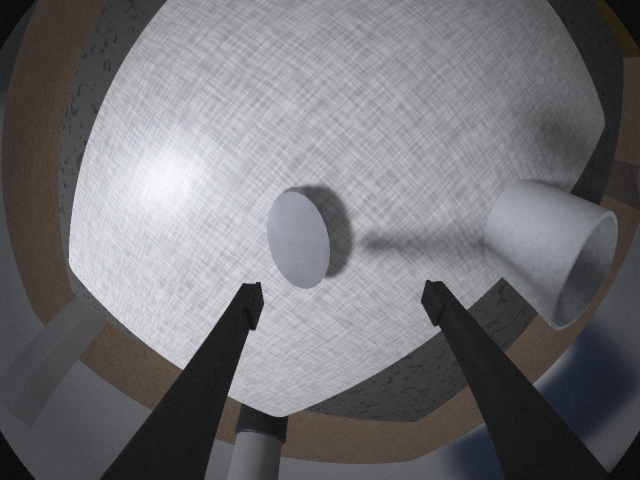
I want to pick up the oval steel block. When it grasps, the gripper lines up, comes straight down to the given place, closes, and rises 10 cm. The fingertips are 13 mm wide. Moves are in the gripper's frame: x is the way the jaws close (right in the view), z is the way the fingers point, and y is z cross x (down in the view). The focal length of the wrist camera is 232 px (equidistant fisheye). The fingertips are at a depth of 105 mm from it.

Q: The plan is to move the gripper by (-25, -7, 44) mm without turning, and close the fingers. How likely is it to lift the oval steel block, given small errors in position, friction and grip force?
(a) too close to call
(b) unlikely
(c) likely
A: a

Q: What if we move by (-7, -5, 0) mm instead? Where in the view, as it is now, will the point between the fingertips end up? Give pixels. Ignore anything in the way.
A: (329, 286)

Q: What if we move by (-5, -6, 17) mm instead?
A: (334, 264)

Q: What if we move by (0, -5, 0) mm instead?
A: (345, 285)

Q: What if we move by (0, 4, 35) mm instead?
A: (340, 264)

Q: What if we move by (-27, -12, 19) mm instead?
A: (290, 253)

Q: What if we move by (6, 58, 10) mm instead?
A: (348, 354)
